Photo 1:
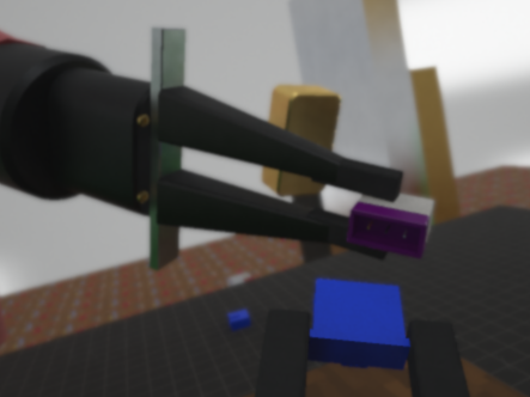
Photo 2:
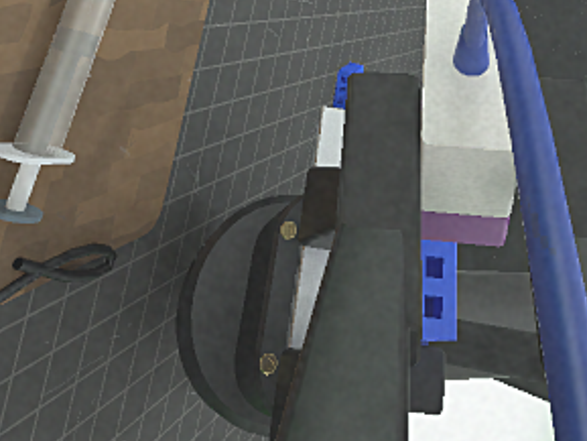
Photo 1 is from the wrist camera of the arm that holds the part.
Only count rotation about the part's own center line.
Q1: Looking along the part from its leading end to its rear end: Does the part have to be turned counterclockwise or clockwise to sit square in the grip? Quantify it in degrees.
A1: 2° clockwise

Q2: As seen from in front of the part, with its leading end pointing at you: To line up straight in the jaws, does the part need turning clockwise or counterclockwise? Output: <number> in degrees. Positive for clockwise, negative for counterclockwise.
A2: 2
